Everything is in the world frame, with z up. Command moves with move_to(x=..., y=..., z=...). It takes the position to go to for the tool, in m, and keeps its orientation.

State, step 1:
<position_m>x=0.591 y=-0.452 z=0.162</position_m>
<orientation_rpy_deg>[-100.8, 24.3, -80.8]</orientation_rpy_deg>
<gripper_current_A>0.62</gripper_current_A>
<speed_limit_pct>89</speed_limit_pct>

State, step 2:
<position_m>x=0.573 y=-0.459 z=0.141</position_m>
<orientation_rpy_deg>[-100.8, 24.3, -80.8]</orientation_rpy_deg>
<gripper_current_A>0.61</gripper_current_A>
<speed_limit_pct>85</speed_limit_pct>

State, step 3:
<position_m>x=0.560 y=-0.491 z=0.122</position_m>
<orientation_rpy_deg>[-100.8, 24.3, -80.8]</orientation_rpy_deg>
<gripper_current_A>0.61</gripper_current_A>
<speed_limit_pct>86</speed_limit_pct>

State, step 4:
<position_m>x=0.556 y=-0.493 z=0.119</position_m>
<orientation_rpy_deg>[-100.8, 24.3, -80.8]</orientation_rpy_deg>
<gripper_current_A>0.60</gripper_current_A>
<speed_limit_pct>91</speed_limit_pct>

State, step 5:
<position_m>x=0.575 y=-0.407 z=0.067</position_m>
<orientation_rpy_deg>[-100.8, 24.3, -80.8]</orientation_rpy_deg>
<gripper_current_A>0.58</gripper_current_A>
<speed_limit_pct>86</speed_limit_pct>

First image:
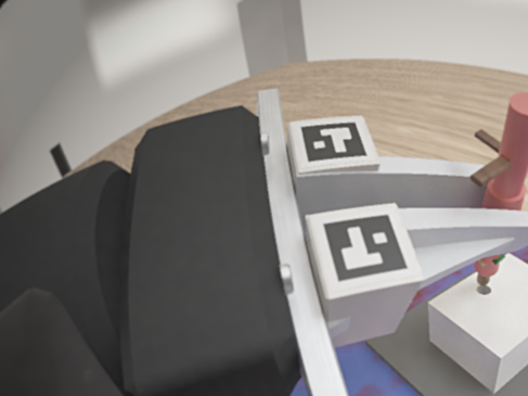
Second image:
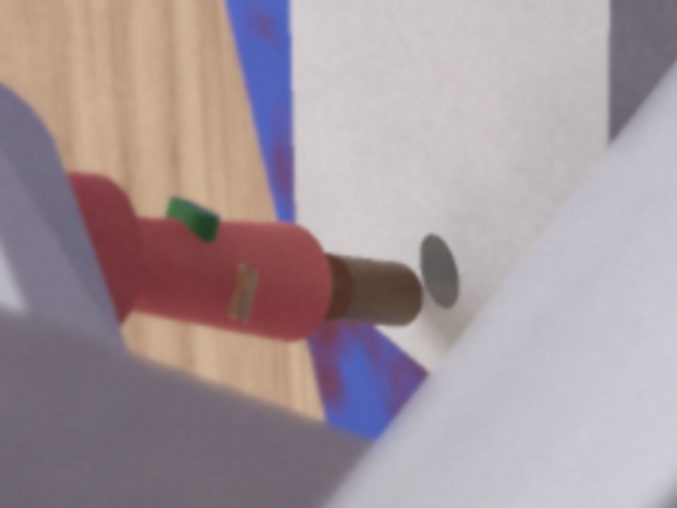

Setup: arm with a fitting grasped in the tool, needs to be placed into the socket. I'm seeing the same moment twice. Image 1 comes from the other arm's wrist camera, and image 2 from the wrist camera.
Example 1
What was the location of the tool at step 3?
x=0.560 y=-0.491 z=0.122
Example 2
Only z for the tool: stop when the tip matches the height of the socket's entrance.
move_to(x=0.575, y=-0.407, z=0.065)
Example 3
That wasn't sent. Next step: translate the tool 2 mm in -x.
move_to(x=0.573, y=-0.407, z=0.067)
